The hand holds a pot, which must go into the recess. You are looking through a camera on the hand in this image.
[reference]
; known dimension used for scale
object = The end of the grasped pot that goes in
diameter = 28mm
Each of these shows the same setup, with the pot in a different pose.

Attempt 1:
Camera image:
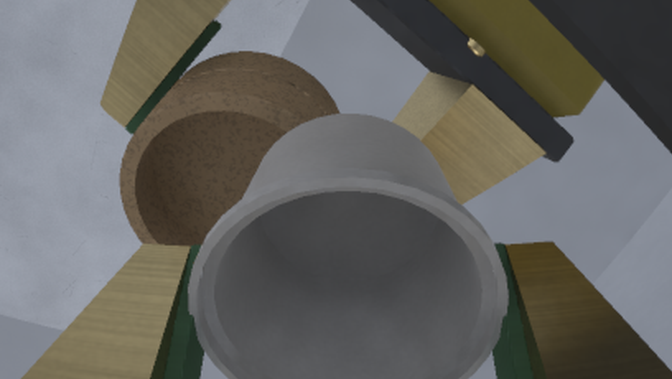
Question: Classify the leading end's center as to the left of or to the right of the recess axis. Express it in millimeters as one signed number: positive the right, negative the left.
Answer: 18

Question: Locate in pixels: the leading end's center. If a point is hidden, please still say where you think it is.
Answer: (349, 204)

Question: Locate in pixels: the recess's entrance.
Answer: (229, 202)

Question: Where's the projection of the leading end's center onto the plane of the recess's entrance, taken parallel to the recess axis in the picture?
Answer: (349, 184)

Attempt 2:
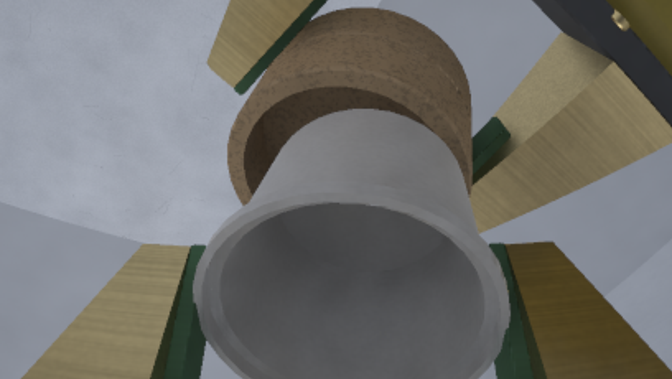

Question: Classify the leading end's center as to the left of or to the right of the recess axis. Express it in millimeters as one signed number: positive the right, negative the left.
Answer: 4

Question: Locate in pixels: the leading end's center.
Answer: (366, 197)

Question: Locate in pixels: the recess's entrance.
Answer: (345, 180)

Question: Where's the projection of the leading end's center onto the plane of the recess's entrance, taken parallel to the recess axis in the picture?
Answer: (369, 186)

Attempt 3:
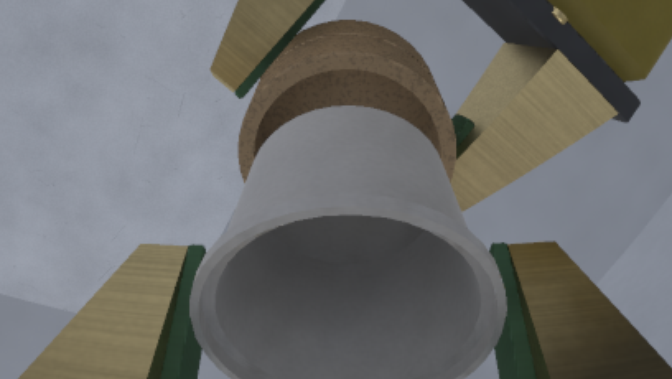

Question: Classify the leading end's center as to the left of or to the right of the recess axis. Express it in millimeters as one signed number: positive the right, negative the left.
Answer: 0

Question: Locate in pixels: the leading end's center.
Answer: (347, 192)

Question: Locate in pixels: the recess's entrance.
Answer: (347, 158)

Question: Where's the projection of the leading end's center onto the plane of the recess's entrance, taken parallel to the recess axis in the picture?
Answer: (347, 147)

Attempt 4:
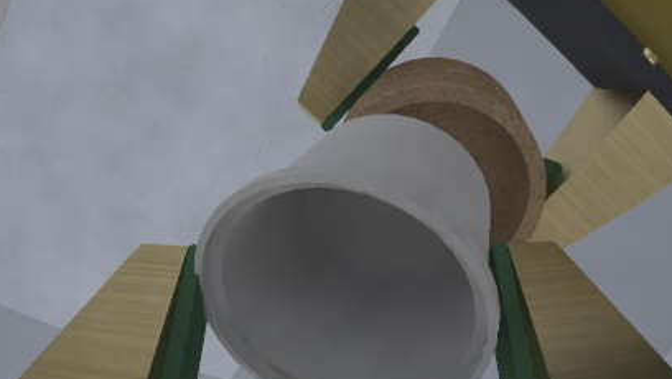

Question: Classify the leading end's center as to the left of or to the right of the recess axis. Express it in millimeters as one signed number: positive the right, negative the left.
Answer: -6

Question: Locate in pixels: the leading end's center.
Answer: (392, 205)

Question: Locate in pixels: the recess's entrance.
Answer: (434, 194)

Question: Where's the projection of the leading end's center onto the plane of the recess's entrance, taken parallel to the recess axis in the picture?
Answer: (396, 176)

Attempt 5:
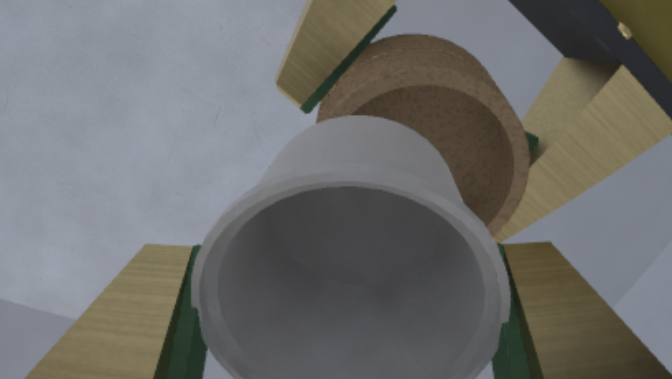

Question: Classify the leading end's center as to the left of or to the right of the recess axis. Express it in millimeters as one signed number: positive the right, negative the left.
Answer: -10

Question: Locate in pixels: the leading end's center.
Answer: (359, 206)

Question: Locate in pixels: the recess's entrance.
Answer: (420, 175)

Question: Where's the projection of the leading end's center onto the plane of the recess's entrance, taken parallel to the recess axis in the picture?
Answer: (359, 170)

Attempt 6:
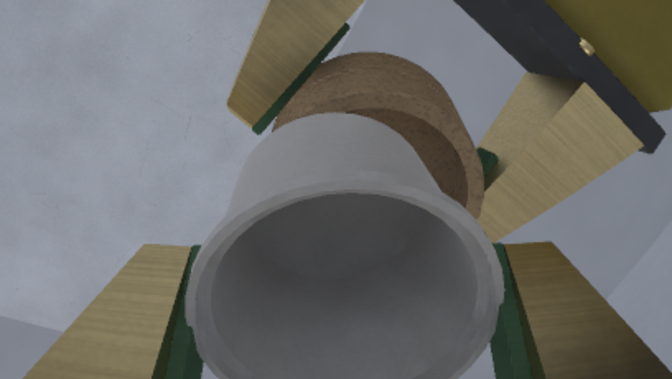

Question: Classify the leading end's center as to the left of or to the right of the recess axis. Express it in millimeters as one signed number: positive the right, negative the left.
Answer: -6

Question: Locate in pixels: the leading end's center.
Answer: (332, 203)

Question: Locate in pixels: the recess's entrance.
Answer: (371, 199)

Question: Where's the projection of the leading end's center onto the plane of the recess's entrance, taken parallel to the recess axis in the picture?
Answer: (334, 175)

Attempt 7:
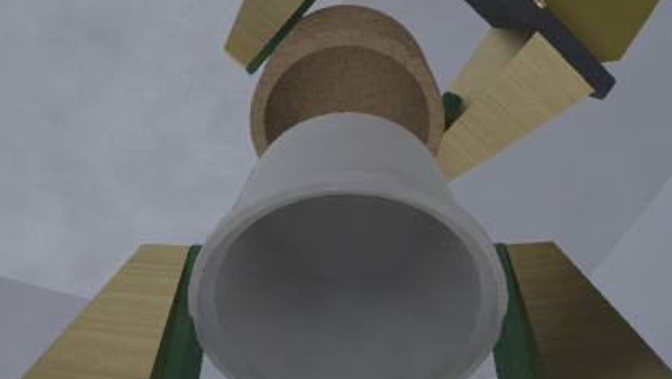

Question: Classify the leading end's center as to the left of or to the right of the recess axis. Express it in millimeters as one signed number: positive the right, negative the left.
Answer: 0

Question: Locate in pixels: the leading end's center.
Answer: (347, 202)

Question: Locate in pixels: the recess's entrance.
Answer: (347, 126)

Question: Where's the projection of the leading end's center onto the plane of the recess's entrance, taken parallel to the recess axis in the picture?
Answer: (347, 126)

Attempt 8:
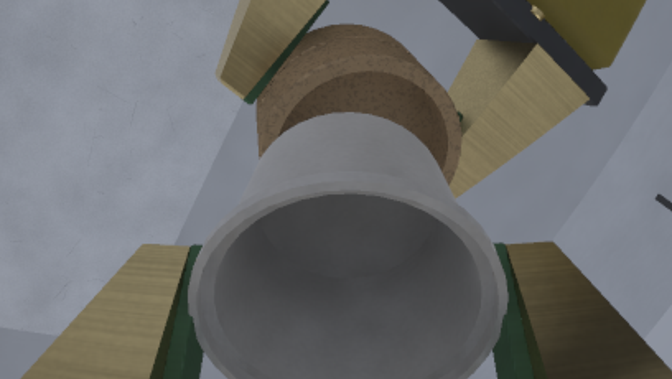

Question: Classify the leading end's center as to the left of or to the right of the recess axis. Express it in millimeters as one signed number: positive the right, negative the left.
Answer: -5

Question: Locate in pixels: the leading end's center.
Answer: (347, 202)

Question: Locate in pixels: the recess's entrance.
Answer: (363, 155)

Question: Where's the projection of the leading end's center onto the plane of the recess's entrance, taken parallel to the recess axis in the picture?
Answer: (328, 144)
